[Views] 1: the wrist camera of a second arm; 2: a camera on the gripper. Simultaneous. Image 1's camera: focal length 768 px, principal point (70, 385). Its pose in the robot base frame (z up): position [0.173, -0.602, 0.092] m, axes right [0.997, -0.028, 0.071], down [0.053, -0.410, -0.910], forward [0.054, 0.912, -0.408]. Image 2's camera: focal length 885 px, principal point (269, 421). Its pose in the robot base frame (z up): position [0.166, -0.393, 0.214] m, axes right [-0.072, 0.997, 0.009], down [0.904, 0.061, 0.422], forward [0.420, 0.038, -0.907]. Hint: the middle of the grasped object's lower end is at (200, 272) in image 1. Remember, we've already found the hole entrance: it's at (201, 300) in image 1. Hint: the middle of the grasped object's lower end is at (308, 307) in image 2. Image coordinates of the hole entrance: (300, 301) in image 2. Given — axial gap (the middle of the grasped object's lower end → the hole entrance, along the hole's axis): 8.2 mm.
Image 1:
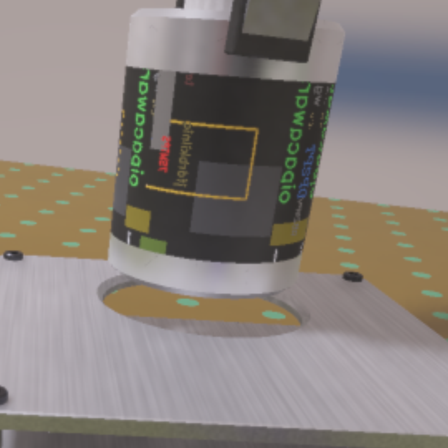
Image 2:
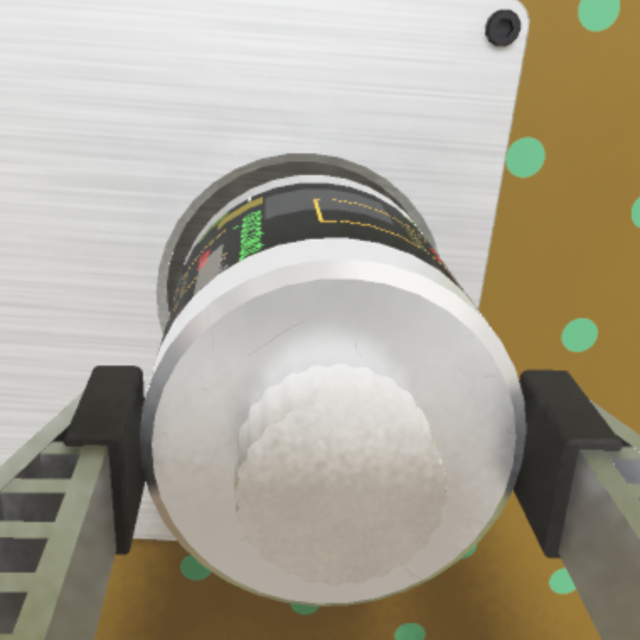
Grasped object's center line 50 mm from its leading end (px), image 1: (225, 94)
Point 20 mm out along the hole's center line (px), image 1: (211, 234)
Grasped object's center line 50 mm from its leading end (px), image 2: (324, 401)
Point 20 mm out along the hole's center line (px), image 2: (304, 331)
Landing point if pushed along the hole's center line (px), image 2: (306, 295)
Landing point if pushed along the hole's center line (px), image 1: (196, 298)
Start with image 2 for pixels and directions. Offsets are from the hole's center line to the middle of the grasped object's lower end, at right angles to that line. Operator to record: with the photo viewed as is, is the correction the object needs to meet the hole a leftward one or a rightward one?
Leftward
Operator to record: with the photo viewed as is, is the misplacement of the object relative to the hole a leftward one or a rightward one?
Rightward
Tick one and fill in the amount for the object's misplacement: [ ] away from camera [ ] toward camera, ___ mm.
Toward camera, 1.0 mm
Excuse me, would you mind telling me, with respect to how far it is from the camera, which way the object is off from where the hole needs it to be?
Too near the camera
